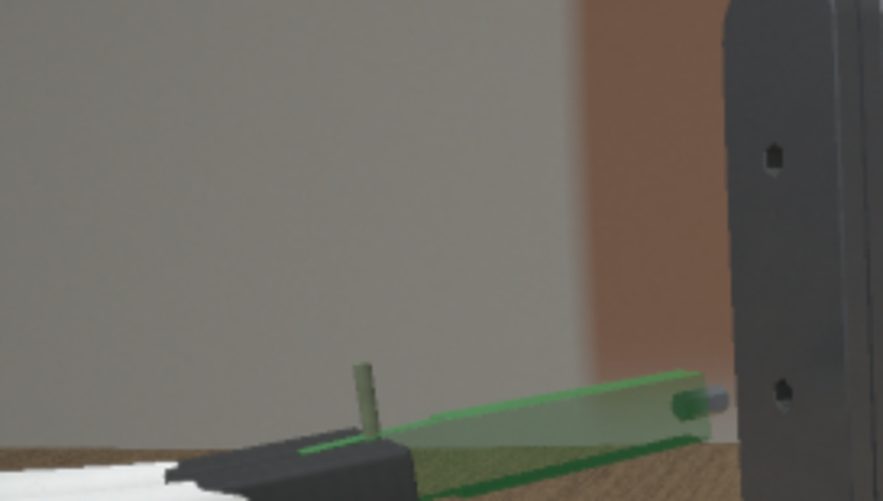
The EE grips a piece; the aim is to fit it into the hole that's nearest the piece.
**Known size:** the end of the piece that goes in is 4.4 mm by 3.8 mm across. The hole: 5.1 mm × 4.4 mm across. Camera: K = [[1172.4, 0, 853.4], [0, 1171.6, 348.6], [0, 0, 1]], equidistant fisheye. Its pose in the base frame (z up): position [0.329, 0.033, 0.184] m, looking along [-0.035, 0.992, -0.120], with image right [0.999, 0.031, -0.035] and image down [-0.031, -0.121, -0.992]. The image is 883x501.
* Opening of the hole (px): (783, 394)
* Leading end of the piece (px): (722, 398)
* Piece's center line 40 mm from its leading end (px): (479, 449)
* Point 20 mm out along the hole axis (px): (672, 412)
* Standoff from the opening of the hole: 9.0 mm
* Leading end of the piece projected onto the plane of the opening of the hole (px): (770, 391)
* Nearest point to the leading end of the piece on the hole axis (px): (735, 402)
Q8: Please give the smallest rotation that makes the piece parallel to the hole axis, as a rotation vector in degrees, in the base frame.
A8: [-2, 2, 0]
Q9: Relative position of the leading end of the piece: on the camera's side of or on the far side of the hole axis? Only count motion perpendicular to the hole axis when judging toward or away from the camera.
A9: Far side
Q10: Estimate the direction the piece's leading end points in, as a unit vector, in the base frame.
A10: [0.74, 0.67, 0.05]
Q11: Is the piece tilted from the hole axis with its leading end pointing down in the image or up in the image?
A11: Up
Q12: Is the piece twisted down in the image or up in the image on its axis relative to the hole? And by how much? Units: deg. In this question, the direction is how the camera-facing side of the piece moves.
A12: Hard to tell from this view: probably between 26° up and 20° down. I'd look again from closer, or from another side.
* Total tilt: 3°
